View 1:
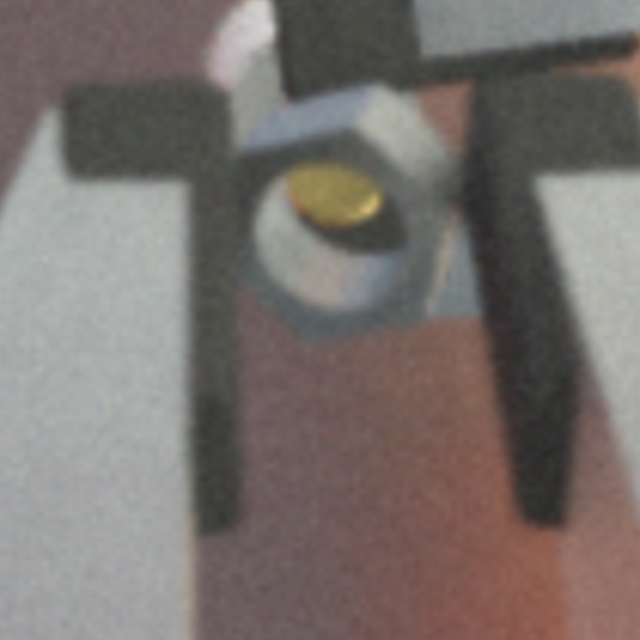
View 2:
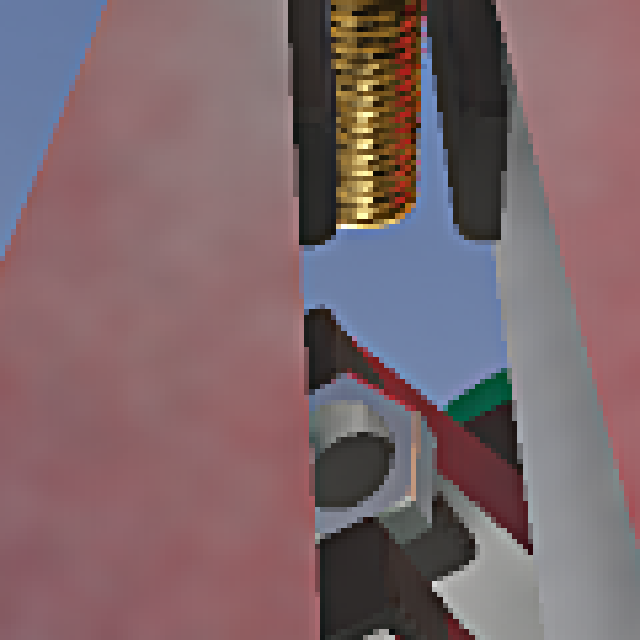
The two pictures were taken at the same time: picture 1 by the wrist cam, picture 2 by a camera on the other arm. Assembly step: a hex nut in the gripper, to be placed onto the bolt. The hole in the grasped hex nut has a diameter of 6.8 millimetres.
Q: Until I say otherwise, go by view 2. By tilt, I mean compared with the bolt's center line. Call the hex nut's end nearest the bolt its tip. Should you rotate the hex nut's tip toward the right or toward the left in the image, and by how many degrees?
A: Toward the right, 14°
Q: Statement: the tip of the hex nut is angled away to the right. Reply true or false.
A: false
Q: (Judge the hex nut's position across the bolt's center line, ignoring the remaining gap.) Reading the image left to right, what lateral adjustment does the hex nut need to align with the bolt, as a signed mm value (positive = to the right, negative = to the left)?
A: +1.3 mm
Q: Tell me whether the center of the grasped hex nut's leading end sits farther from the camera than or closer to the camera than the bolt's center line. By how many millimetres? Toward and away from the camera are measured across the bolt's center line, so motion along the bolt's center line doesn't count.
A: Closer, 0.3 mm
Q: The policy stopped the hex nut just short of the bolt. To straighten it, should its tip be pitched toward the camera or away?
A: Its tip should be pitched away from the camera.
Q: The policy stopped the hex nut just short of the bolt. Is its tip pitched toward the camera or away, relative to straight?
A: Its tip is pitched toward the camera.
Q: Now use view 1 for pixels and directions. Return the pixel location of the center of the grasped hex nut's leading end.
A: (359, 189)
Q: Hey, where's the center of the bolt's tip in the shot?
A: (335, 170)
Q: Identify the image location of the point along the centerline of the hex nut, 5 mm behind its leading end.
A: (332, 237)
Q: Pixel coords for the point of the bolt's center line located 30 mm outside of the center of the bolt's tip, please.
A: (373, 248)
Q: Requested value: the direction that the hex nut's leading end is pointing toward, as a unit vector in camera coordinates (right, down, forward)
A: [0.25, -0.43, 0.87]
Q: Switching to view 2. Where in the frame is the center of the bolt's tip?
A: (364, 197)
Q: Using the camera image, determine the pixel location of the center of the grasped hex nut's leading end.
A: (338, 454)
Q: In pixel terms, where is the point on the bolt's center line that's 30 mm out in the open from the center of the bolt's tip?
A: (357, 560)
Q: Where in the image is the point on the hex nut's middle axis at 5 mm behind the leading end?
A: (358, 484)
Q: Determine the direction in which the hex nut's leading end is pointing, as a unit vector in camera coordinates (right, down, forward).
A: [-0.24, -0.58, -0.78]
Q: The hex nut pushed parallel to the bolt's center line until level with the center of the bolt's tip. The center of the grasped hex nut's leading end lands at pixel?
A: (341, 199)
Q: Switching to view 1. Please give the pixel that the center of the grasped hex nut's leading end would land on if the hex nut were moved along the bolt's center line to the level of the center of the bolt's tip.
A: (335, 147)
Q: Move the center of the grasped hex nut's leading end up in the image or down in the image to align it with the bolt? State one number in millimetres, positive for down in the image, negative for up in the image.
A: 1.3
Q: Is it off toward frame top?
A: Yes
